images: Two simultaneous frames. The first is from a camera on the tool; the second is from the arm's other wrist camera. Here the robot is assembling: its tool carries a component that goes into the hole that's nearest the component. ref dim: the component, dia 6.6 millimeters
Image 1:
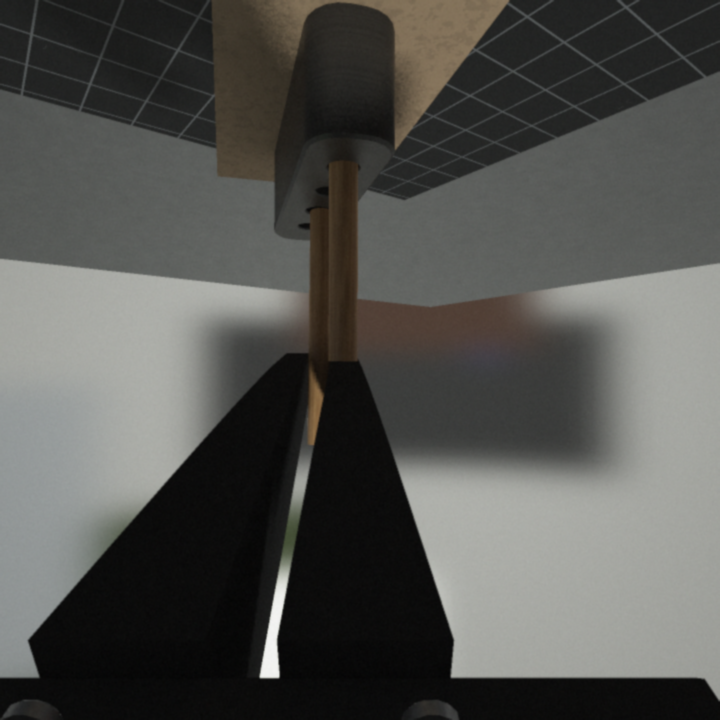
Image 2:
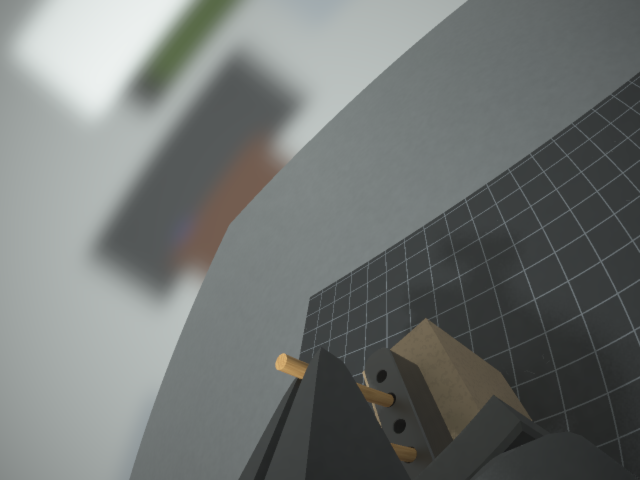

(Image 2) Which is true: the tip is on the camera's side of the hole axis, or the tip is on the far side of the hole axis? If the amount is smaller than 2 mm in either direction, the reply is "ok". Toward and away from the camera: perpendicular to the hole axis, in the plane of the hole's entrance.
ok

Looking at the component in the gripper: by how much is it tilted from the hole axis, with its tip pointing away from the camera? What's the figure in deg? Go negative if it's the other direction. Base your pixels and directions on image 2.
+5

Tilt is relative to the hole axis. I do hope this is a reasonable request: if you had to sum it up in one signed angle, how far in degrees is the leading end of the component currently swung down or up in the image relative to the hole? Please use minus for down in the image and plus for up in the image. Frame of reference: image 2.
+2°

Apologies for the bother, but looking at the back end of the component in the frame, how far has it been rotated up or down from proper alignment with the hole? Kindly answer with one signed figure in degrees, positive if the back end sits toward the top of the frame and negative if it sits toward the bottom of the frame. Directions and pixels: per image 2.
-2°

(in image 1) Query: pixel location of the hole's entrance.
(318, 211)

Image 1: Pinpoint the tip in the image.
(321, 212)

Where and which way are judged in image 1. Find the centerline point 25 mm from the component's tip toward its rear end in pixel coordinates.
(320, 297)

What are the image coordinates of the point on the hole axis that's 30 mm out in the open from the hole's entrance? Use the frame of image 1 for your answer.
(318, 315)

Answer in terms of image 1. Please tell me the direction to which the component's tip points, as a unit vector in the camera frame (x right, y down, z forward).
[0.00, -0.99, 0.13]

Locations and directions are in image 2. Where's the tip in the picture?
(387, 400)

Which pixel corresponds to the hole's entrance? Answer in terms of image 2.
(389, 399)

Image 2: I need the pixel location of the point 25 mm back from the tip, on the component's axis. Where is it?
(354, 389)

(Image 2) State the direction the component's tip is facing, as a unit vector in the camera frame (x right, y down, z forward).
[0.71, 0.52, 0.48]

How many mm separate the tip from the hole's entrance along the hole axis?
0.5 mm

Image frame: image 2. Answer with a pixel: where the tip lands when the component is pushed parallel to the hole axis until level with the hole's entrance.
(388, 401)

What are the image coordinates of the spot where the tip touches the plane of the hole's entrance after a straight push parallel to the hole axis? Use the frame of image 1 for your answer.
(321, 211)
